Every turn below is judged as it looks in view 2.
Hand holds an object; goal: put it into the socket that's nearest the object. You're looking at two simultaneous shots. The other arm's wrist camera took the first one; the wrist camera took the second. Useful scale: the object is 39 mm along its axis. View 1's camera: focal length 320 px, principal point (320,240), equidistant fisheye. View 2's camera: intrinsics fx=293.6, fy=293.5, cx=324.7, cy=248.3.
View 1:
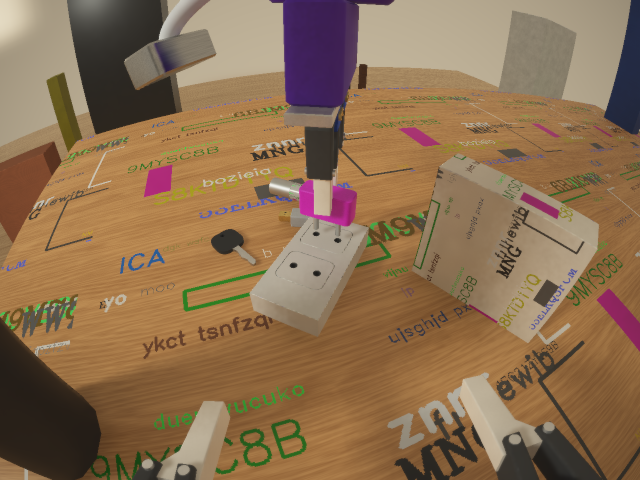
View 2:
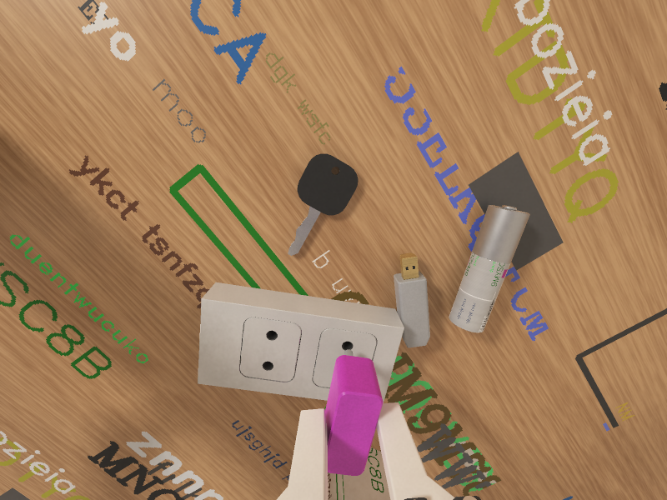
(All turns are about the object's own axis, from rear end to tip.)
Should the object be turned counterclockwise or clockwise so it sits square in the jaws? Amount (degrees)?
15.1° counterclockwise
